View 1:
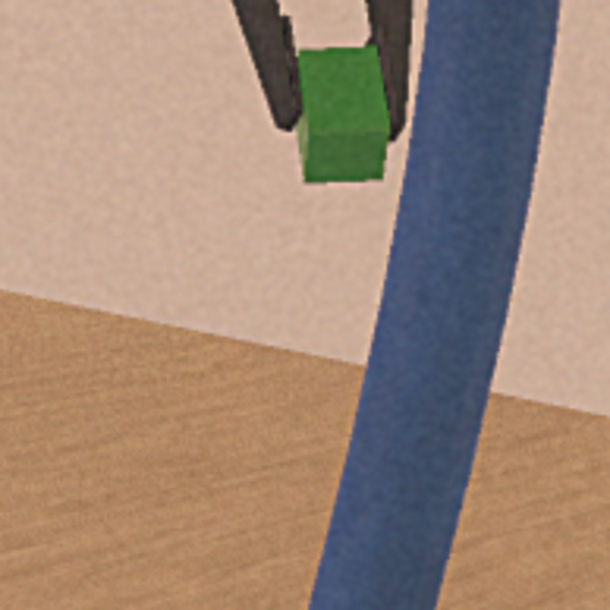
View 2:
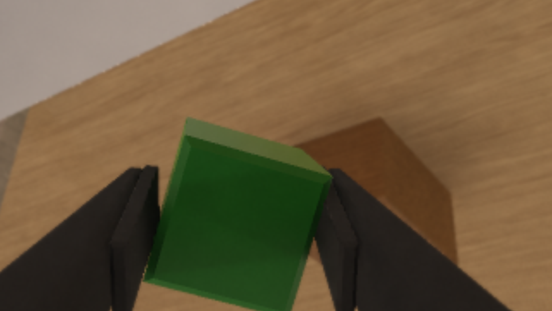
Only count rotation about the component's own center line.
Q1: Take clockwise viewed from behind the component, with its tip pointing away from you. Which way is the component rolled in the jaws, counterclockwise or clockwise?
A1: Clockwise

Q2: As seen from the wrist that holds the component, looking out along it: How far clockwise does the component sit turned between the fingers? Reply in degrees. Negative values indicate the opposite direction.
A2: 16

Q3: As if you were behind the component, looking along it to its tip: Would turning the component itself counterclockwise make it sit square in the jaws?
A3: Yes

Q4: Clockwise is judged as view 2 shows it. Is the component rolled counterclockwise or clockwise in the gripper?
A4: Clockwise
